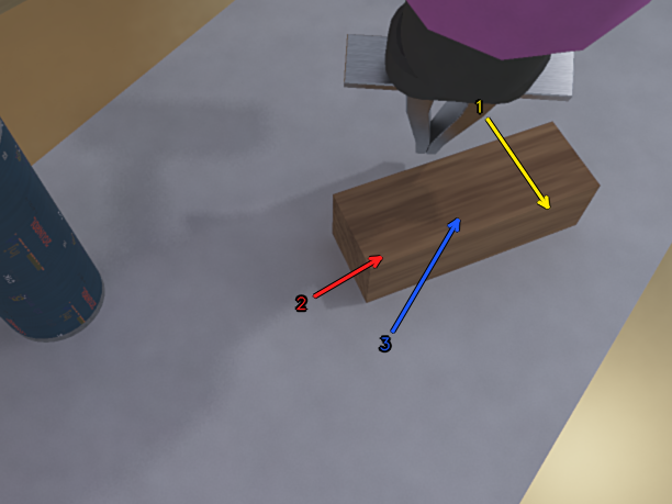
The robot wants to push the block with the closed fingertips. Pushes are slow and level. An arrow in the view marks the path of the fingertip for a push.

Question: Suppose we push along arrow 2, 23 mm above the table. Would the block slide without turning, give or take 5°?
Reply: Yes
